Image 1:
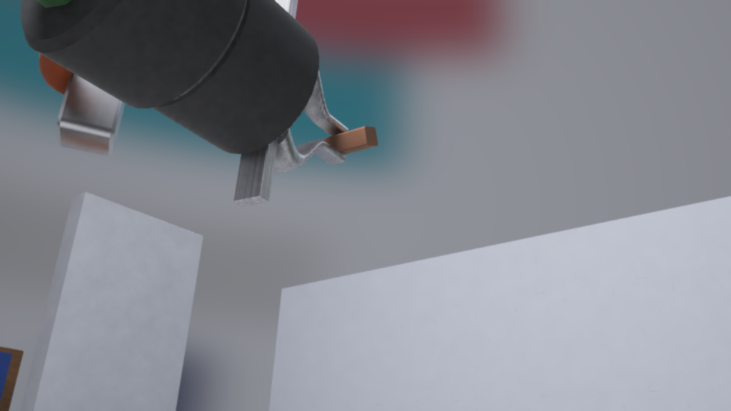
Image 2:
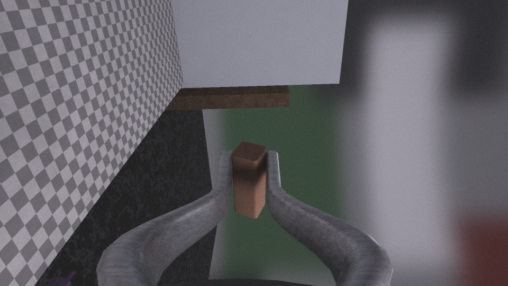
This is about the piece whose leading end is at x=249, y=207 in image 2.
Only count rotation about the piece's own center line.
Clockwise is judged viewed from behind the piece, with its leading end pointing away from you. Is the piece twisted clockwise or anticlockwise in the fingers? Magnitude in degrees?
23 deg clockwise
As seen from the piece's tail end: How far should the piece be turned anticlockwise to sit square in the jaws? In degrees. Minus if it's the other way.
23
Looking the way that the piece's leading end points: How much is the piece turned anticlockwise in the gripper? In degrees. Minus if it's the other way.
-23
